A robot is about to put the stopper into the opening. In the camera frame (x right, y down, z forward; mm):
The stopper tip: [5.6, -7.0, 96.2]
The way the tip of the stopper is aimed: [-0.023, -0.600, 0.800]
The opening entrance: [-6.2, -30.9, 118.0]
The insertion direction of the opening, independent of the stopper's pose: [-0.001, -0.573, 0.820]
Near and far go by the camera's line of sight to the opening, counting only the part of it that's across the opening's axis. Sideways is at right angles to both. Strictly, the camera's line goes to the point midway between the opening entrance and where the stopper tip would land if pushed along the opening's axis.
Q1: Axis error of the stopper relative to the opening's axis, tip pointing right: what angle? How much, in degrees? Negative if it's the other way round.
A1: -1

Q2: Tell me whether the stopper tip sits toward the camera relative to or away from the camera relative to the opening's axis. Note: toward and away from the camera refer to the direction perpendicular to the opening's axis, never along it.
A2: Away

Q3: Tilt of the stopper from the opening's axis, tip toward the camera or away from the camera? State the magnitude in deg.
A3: Toward, 2 deg

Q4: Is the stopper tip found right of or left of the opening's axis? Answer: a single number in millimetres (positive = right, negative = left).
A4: +11.8
